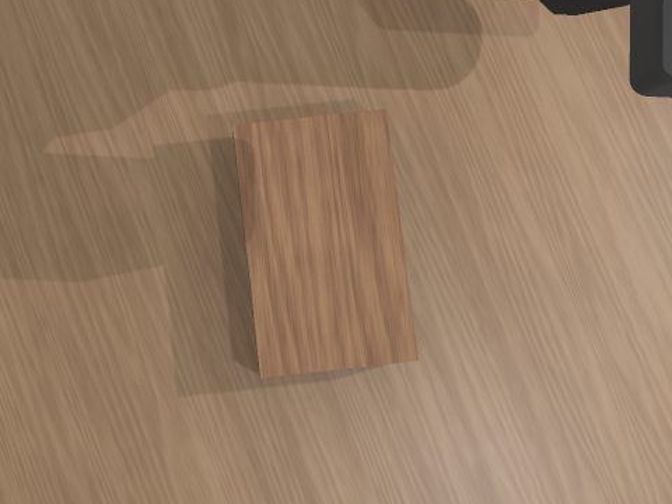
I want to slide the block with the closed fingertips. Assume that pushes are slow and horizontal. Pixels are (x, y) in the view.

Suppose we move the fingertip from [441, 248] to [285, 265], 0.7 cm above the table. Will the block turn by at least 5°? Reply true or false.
true
